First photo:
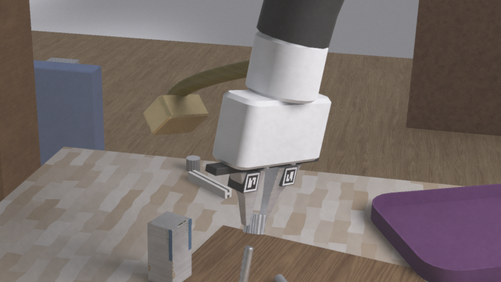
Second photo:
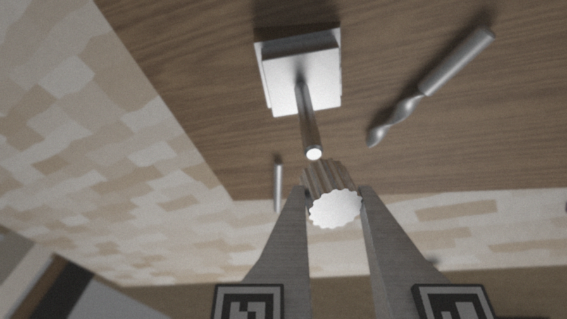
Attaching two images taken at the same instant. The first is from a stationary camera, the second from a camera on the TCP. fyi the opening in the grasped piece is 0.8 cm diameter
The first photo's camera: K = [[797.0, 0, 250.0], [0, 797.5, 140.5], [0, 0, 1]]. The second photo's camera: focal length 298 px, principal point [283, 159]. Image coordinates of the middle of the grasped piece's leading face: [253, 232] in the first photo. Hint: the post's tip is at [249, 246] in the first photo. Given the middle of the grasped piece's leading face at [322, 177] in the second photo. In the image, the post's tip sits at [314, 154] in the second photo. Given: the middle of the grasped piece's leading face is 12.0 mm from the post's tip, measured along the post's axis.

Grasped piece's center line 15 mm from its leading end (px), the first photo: [255, 214]
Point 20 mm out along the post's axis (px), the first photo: [253, 223]
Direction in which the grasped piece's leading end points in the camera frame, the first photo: [-0.12, 0.99, -0.02]
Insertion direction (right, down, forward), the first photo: [-0.17, 0.98, 0.14]
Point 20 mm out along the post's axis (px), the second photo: [321, 194]
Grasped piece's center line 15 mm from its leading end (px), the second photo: [335, 207]
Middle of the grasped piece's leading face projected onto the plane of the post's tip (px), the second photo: [318, 154]
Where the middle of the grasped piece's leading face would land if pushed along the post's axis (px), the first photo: [251, 246]

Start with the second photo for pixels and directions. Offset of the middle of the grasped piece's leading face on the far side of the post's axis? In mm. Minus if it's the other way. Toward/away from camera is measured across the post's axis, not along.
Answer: 1

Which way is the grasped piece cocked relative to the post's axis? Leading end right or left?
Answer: Left

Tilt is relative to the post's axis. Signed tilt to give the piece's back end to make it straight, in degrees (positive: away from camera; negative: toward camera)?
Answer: +6.9°

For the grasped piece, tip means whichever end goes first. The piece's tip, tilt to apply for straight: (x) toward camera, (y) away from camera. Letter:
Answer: x
